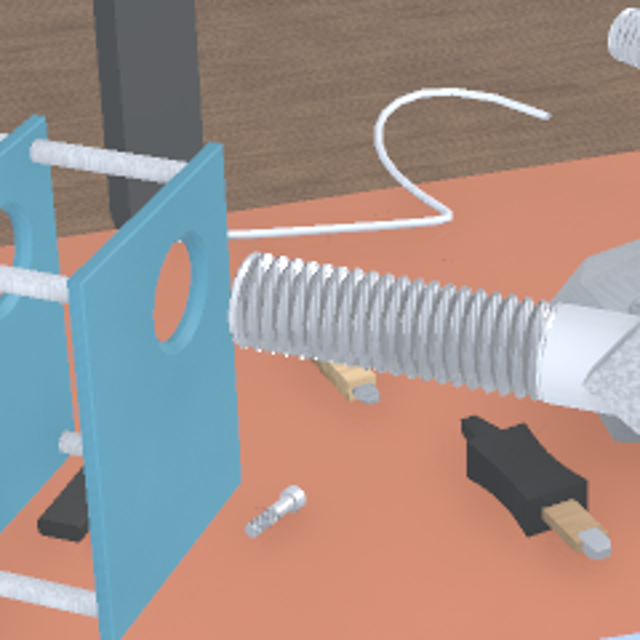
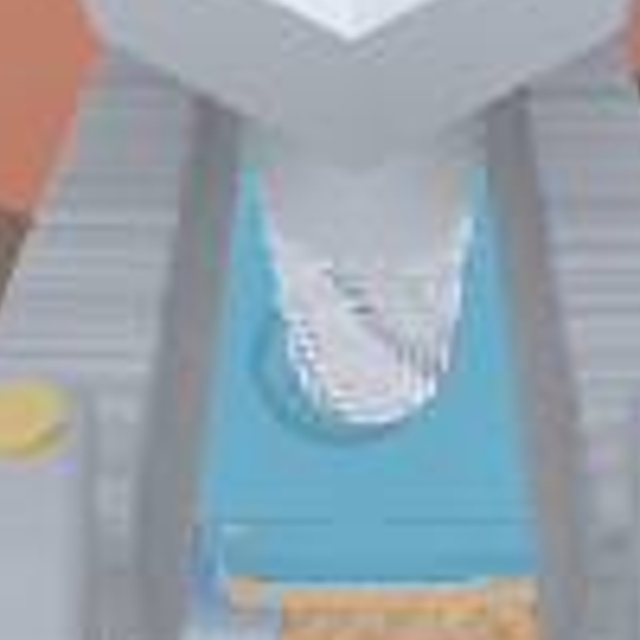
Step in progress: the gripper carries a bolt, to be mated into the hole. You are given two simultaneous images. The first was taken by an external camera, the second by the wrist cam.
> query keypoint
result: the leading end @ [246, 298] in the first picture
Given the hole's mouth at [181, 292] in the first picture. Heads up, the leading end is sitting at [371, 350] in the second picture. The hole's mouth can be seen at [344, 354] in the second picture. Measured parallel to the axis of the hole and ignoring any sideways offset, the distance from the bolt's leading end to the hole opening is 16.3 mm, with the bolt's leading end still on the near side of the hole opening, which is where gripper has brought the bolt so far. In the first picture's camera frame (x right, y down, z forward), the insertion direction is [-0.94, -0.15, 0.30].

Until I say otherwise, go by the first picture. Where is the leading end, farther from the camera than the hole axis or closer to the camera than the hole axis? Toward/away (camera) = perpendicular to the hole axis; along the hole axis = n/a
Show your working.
The first picture: leading end at [246, 298], hole at [181, 292]
The second picture: leading end at [371, 350], hole at [344, 354]
Let g be the gap along the axis, d the offset away from the first picture's camera, and s the offset downward in the first picture
s ≈ -1.1 mm
In the first picture it looks 12.9 mm out along the axis: 0.92 g + 0.4 d = 12.9
In the second picture it looks 3.4 mm across the axis (right is positive): -0.81 d + 0.58 s = 3.4
Solving: g = 16.2 mm, d = -5.0 mm
Final answer: Closer
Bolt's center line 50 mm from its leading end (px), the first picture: [484, 340]
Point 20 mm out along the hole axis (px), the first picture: [271, 308]
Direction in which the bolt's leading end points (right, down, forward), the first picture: [-0.95, -0.15, 0.29]
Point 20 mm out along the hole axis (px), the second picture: [341, 315]
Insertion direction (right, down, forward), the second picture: [0.00, 0.43, 0.90]
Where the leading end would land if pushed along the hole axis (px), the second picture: [370, 380]
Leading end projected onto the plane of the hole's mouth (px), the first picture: [172, 285]
